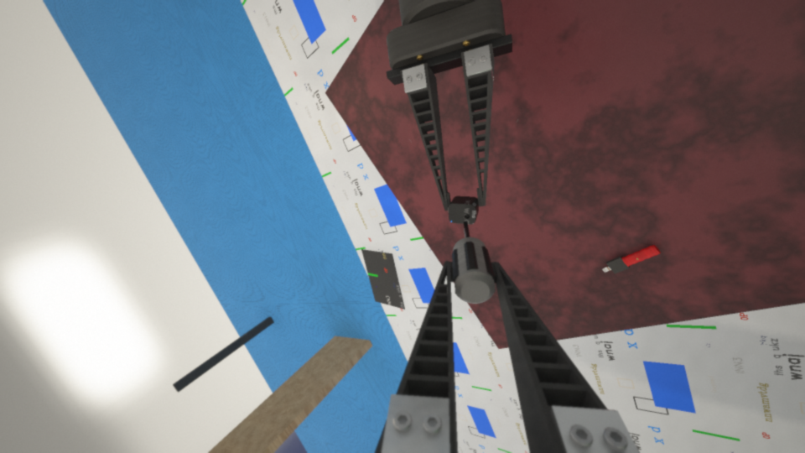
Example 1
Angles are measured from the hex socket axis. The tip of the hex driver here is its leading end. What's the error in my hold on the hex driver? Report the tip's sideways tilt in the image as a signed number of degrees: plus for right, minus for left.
-12°
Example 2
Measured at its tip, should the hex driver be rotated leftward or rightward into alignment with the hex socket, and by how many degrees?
Rightward, 12°
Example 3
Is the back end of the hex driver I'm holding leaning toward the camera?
Yes.
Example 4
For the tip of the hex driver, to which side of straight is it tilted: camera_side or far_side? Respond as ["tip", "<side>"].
["tip", "far_side"]
